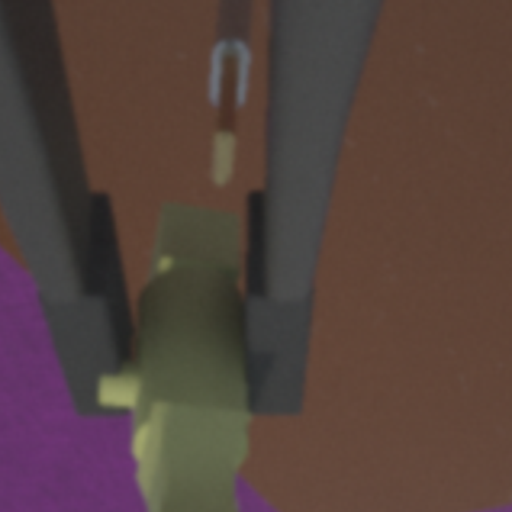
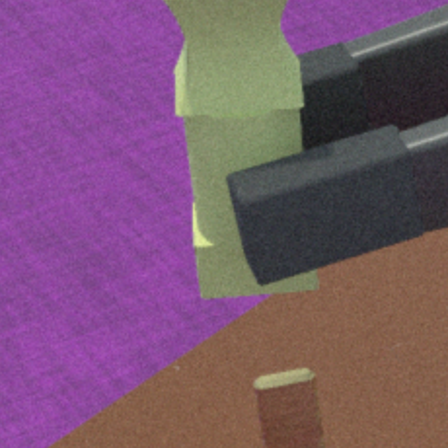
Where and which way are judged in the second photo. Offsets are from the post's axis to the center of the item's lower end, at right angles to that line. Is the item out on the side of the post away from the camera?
Yes
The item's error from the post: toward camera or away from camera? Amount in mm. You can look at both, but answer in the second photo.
Away from camera, 4 mm.
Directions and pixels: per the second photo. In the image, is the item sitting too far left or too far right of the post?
Left
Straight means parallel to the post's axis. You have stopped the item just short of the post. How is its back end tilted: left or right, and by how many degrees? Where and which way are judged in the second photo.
Right, 2.2°
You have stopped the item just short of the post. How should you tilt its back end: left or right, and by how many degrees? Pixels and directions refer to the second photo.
Left, 2.2°
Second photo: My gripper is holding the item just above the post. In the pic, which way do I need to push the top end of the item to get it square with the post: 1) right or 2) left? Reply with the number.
2
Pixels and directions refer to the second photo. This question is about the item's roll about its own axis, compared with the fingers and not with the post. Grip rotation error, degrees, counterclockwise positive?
-13.6°
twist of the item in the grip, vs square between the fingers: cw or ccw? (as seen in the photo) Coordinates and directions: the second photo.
cw
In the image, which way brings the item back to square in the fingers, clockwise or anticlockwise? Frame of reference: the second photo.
anticlockwise
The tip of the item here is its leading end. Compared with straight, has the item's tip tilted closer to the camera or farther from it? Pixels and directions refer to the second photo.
Farther from the camera.
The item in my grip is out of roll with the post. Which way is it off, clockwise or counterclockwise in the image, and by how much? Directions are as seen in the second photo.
Clockwise, by 7.1°.
